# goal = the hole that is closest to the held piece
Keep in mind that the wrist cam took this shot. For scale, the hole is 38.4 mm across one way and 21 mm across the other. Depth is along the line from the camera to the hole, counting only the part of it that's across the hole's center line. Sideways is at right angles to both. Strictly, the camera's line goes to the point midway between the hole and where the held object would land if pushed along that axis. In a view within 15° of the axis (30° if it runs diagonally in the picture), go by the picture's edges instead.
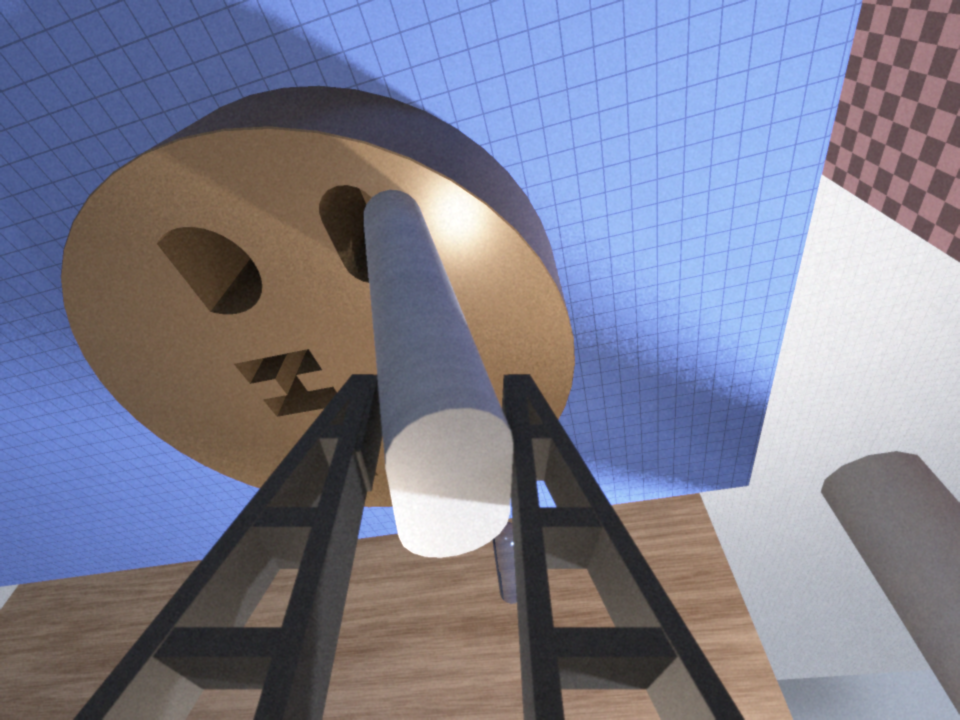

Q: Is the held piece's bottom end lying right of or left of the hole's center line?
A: Right

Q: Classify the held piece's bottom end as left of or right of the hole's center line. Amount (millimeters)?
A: Right, 12.2 mm

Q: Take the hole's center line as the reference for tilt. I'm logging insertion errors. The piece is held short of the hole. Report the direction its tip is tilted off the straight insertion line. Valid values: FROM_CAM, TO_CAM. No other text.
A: FROM_CAM

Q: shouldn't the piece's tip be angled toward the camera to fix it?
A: yes

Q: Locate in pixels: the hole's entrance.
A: (360, 238)

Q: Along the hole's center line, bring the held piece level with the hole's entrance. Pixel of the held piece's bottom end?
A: (397, 239)

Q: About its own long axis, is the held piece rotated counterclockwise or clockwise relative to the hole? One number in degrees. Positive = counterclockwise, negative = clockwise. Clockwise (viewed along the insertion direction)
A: -14

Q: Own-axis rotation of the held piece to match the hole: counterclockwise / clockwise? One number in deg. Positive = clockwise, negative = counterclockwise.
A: -14

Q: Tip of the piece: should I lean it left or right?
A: Right.

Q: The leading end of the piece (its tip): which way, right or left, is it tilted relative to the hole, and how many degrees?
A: Left, 10°

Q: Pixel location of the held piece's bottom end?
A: (396, 243)

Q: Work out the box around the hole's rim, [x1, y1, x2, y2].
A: [319, 185, 398, 283]
